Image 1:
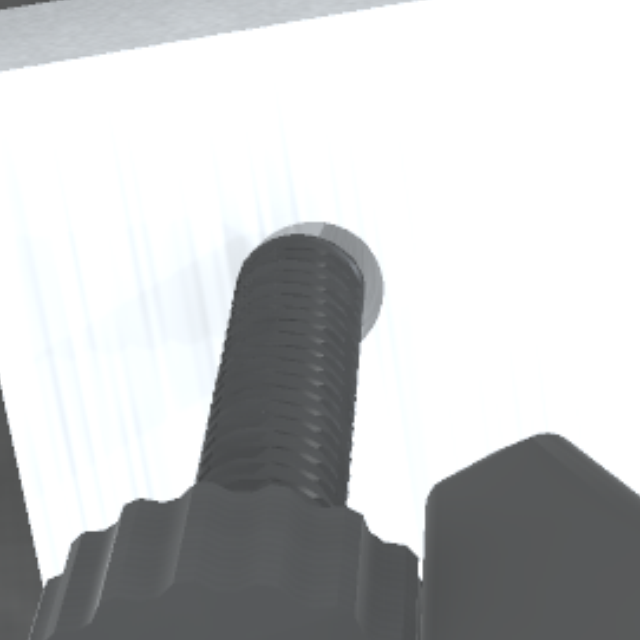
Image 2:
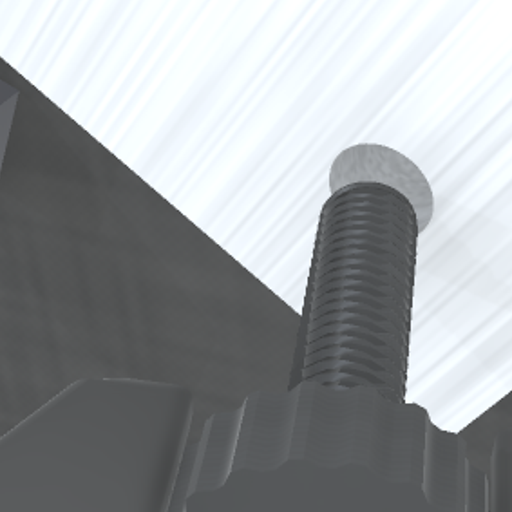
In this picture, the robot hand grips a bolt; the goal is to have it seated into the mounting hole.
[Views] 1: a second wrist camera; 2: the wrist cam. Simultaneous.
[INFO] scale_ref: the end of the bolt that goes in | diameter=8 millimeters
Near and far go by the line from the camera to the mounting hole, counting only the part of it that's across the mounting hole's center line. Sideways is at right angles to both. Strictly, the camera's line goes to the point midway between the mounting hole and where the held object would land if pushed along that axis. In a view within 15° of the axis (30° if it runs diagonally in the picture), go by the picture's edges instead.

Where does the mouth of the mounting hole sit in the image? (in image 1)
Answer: (310, 293)
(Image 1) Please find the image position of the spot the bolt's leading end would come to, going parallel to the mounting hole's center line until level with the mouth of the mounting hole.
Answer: (296, 277)
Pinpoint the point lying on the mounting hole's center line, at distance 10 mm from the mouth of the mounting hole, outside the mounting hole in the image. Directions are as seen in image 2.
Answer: (328, 262)
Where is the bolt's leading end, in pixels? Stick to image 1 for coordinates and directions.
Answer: (301, 287)
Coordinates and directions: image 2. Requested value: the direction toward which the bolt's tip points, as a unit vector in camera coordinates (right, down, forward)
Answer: [0.06, -0.50, 0.86]
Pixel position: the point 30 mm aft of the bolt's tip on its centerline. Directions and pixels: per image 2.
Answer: (333, 491)
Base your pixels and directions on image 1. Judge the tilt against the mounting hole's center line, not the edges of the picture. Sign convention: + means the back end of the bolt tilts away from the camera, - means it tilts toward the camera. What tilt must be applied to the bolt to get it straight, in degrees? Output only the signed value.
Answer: -8
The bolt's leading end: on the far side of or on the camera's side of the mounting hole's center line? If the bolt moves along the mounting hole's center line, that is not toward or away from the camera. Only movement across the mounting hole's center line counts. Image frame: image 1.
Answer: camera's side
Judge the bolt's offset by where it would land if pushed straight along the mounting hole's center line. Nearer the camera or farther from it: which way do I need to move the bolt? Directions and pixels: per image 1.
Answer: Farther from it.
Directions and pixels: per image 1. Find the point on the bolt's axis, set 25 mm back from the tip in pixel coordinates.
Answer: (260, 560)
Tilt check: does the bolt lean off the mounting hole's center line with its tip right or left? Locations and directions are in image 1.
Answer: right
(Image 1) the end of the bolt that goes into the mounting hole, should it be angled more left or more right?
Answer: left
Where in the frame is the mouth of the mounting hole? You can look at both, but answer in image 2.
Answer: (380, 192)
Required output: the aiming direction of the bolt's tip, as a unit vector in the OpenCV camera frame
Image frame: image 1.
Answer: [0.06, -0.50, 0.86]
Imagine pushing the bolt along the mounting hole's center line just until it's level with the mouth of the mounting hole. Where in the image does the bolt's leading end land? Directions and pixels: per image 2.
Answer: (379, 207)
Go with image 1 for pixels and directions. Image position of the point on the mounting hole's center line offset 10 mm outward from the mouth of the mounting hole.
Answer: (336, 345)
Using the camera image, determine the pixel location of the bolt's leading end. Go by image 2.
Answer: (369, 220)
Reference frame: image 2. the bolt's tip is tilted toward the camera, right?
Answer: no
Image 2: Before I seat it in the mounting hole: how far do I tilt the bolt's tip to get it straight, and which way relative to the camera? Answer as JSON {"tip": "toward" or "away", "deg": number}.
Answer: {"tip": "toward", "deg": 12}
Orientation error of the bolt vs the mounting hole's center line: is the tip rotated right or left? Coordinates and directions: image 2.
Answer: left
